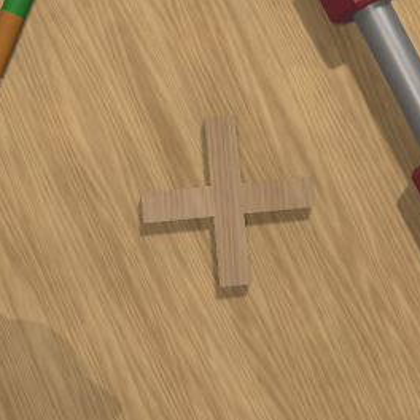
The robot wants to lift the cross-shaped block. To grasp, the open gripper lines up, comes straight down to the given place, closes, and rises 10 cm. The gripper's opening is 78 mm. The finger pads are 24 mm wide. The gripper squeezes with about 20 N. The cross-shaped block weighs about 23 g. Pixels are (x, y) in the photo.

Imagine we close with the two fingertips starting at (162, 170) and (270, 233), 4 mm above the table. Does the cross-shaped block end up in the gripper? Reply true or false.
true
